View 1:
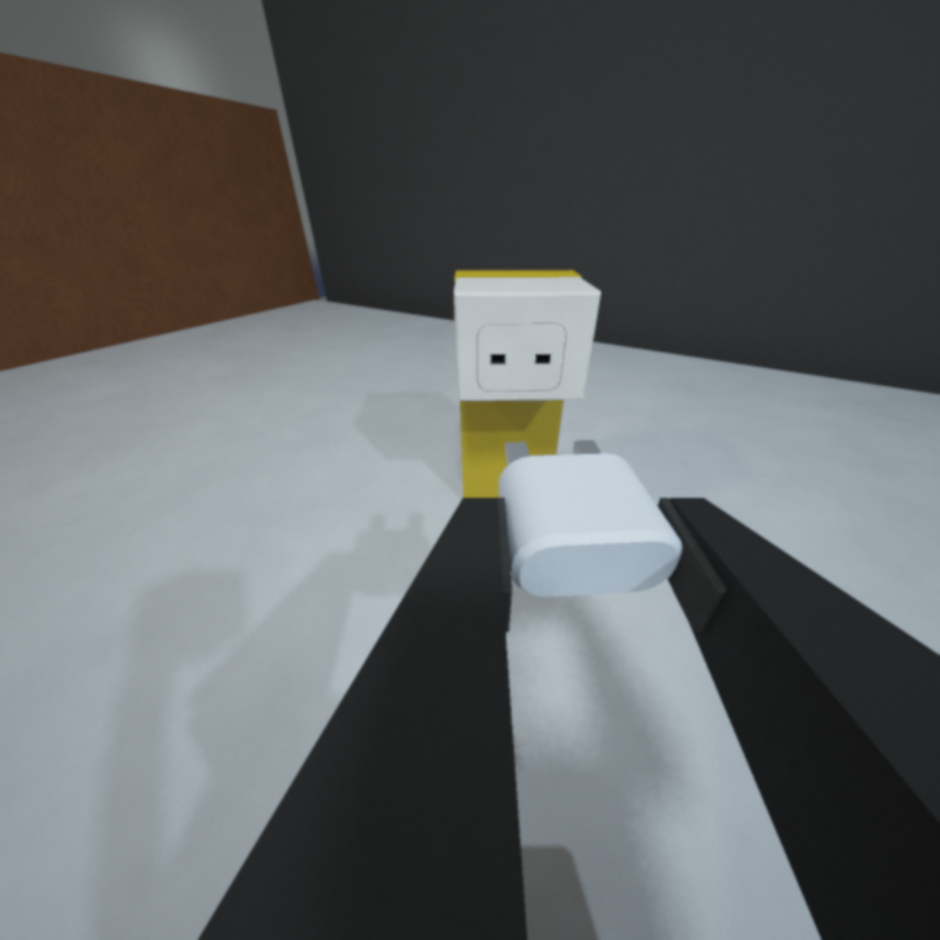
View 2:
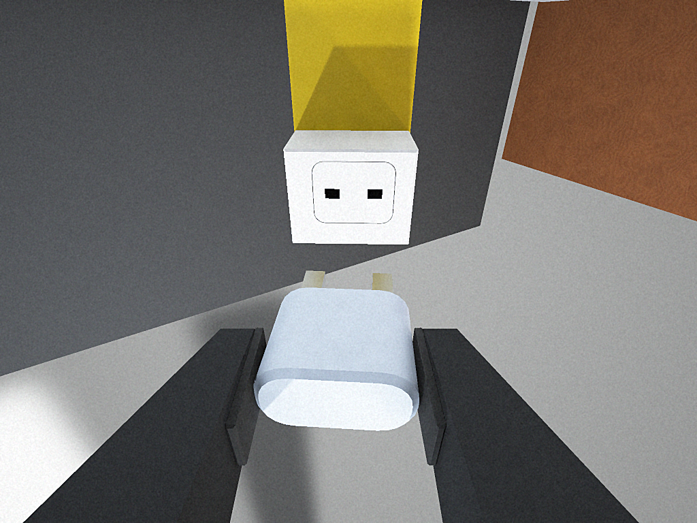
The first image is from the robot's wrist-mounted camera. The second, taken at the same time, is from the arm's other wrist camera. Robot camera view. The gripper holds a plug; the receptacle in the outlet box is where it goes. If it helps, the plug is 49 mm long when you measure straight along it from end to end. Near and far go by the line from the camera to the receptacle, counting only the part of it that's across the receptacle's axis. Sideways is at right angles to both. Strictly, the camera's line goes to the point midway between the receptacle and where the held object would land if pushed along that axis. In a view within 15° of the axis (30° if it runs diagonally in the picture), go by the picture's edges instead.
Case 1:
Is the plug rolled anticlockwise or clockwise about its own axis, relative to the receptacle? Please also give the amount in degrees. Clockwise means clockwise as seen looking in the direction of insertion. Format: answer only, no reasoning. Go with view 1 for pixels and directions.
0°

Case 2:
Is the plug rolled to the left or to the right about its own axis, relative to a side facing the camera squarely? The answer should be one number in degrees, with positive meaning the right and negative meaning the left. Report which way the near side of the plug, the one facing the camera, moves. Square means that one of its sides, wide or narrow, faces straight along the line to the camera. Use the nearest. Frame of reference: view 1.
24

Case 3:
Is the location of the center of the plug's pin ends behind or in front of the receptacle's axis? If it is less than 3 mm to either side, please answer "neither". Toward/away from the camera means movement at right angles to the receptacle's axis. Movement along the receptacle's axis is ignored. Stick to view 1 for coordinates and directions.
neither
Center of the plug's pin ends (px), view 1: [548, 445]
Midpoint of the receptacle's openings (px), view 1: [520, 359]
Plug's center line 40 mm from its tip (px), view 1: [585, 538]
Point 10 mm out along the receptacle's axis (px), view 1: [523, 366]
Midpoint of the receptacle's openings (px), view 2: [353, 194]
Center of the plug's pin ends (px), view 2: [348, 276]
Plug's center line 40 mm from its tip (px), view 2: [338, 372]
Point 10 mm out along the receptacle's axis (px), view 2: [353, 201]
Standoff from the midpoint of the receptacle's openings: 7.60 cm
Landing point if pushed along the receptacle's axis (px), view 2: [352, 191]
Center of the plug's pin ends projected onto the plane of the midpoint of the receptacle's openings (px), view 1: [521, 362]
